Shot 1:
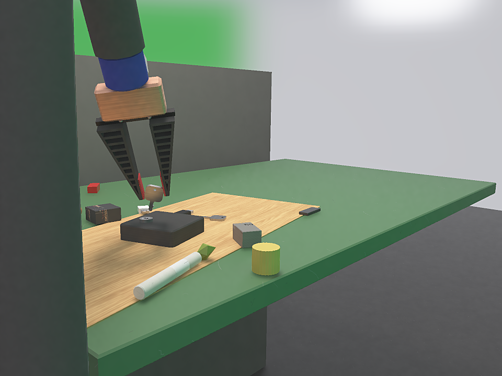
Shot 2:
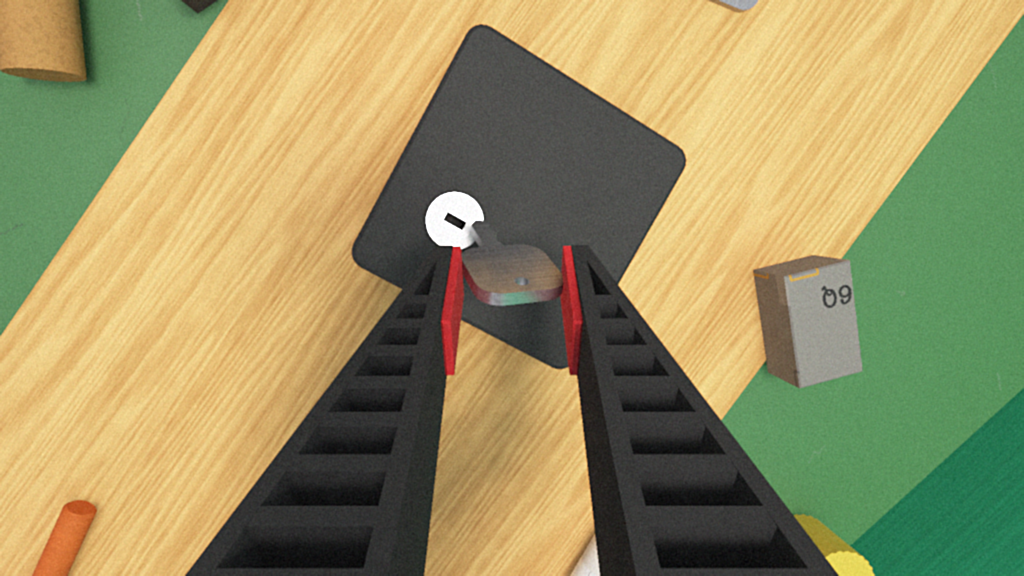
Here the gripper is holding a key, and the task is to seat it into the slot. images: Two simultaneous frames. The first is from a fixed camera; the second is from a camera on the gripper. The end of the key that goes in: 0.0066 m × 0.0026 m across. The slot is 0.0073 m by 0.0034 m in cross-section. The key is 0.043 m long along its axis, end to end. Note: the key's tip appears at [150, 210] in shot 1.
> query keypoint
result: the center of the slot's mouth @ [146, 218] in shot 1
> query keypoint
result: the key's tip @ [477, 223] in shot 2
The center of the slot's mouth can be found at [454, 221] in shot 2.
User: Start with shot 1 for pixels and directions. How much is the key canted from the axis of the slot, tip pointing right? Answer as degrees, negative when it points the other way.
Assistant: -10

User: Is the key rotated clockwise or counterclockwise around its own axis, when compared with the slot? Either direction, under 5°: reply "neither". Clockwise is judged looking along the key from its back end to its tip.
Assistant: counterclockwise

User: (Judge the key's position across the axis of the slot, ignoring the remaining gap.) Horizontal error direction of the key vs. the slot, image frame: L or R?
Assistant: R

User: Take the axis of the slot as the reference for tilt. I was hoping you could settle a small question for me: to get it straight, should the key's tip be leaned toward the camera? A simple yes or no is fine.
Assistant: Yes

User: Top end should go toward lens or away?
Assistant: away

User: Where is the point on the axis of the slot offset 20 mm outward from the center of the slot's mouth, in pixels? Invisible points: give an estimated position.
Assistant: [145, 204]

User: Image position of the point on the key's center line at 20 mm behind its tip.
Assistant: [152, 199]

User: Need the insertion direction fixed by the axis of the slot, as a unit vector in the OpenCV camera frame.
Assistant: [-0.01, 0.98, 0.18]

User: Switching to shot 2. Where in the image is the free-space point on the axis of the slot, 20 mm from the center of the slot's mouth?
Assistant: [457, 223]

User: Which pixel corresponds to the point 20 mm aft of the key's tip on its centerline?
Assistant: [498, 254]

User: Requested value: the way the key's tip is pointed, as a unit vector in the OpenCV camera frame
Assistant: [-0.34, -0.52, 0.78]

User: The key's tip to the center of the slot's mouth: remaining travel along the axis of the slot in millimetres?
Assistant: 10.9 mm

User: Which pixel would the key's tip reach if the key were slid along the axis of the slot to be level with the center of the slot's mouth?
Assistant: [475, 222]

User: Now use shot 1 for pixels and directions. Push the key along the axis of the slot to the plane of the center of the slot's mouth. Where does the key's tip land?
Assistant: [150, 218]
